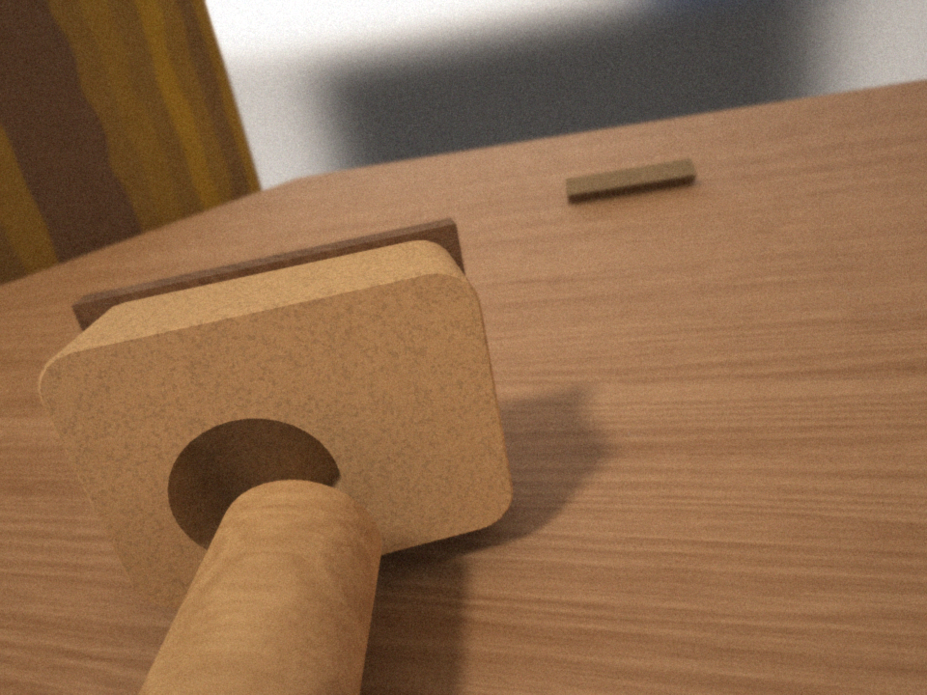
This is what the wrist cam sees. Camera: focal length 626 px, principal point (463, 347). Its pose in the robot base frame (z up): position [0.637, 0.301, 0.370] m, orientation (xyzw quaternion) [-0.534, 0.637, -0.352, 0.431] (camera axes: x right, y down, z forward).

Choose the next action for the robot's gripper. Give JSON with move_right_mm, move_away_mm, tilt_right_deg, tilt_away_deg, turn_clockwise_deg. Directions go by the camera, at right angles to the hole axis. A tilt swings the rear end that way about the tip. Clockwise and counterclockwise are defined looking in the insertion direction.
{"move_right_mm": -8.1, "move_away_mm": -2.0, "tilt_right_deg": 8, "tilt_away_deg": -9, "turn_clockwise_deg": 0}

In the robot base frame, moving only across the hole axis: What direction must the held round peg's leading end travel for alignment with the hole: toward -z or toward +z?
+z

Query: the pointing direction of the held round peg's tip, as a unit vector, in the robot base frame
[0.99, -0.07, 0.09]

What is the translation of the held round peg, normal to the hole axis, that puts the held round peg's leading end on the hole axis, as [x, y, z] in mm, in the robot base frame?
[-0.8, 6.6, 5.1]
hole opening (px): (257, 493)
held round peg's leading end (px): (302, 542)
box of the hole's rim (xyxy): [167, 419, 341, 561]
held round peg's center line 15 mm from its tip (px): (276, 624)
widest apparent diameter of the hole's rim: 174 px
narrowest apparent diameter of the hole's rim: 142 px
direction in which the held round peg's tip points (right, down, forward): [0.00, -0.47, 0.89]
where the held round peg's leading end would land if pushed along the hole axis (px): (305, 508)
